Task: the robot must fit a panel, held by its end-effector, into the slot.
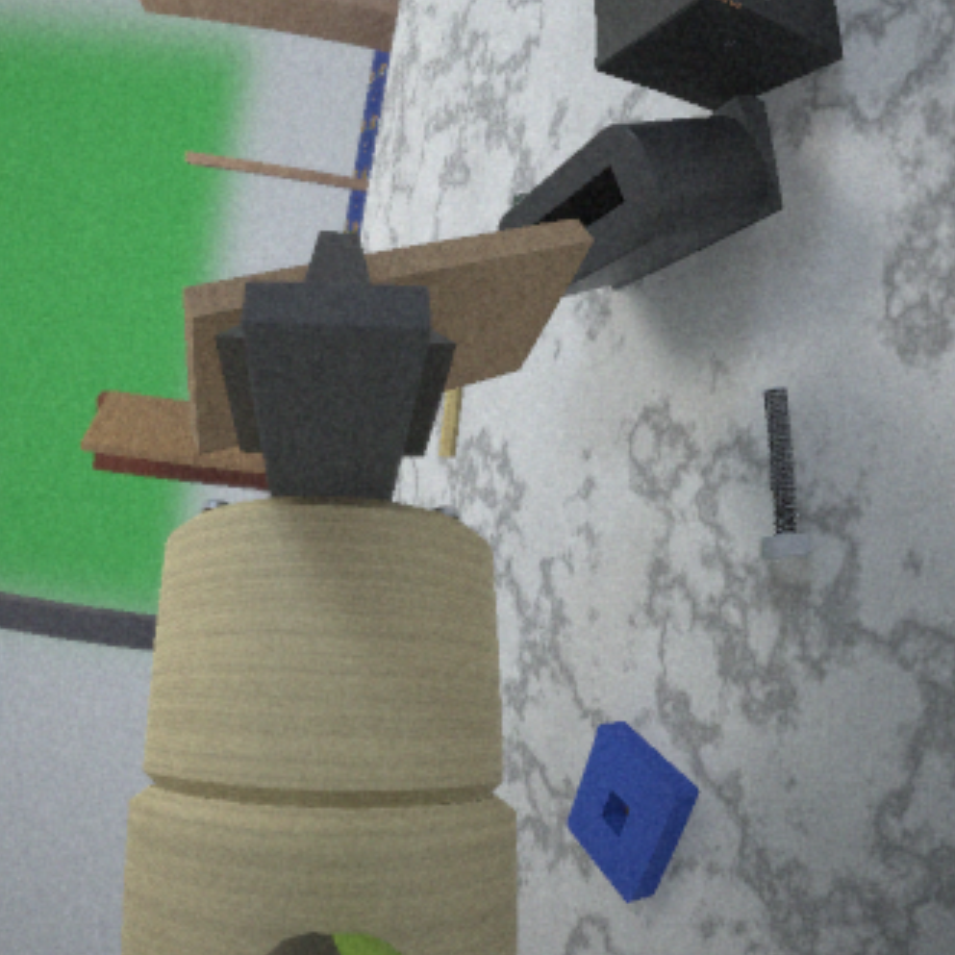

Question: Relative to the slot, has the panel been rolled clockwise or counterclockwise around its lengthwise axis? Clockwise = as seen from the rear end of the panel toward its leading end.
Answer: Counterclockwise
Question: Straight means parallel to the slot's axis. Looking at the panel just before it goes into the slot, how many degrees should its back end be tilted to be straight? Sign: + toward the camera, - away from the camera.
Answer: -4.7°
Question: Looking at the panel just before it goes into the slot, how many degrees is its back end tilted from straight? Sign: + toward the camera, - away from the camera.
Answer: +4.7°
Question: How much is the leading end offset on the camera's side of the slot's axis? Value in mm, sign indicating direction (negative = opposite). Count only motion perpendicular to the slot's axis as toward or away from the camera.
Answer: 3.6
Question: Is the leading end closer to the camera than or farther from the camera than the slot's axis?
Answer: Closer
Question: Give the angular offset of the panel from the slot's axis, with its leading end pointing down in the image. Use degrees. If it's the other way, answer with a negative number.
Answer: 1.1
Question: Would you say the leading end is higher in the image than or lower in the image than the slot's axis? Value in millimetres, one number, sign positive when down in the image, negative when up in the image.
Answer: 18.4
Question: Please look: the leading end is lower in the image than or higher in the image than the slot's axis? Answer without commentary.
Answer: Lower
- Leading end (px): (547, 301)
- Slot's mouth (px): (562, 222)
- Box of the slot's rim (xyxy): [514, 165, 624, 267]
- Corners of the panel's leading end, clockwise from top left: (577, 218), (594, 240), (520, 370), (508, 350)
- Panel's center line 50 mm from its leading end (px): (360, 344)
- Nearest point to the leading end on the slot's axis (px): (523, 229)
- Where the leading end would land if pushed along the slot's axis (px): (586, 291)
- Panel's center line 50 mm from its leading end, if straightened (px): (355, 349)
